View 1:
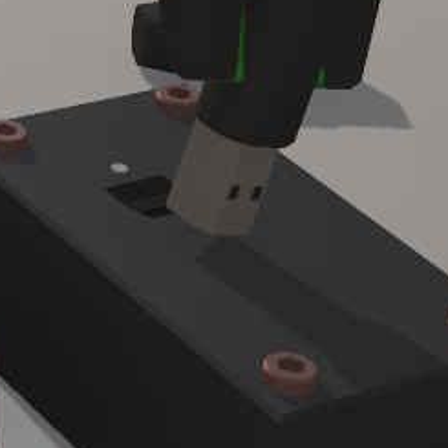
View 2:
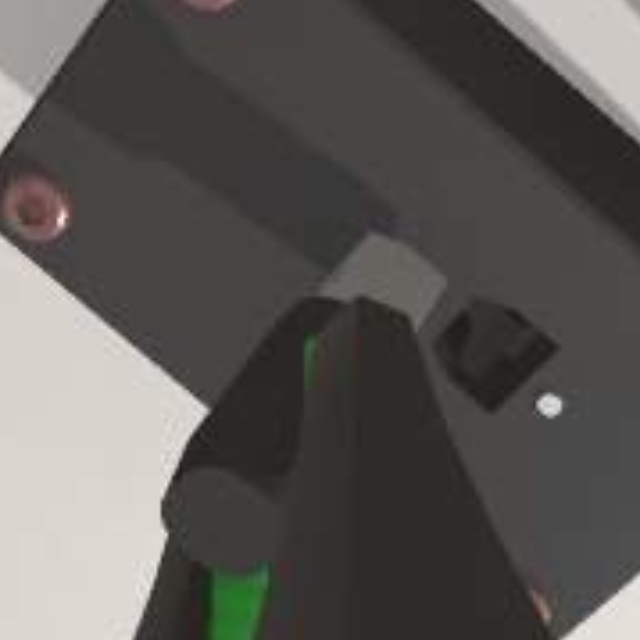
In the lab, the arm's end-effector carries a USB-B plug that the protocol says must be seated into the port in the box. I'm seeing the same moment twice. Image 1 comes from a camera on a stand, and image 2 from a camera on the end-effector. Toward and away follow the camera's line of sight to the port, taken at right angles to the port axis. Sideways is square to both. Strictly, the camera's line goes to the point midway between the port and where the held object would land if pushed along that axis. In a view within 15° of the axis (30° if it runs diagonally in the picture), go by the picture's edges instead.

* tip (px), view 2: (387, 278)
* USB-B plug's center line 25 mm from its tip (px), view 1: (280, 25)
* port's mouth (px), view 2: (489, 351)
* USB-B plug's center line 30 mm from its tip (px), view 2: (236, 504)
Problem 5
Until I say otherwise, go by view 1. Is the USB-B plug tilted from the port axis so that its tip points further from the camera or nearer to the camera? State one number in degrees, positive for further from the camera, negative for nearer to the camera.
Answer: -9.7
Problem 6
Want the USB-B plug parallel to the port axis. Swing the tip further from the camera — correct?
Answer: yes
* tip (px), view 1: (209, 222)
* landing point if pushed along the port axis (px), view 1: (206, 240)
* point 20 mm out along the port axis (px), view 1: (176, 47)
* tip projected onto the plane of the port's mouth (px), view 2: (393, 268)
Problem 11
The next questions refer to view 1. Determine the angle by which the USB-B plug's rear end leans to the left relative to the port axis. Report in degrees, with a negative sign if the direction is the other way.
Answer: -9.6
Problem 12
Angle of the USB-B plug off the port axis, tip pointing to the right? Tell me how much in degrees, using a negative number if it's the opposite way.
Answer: -9.6
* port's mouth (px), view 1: (153, 197)
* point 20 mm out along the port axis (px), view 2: (445, 459)
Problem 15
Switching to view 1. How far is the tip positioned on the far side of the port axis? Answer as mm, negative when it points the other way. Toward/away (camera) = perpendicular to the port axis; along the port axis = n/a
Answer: -8.1
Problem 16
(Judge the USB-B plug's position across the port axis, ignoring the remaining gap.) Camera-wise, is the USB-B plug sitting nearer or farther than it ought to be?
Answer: nearer
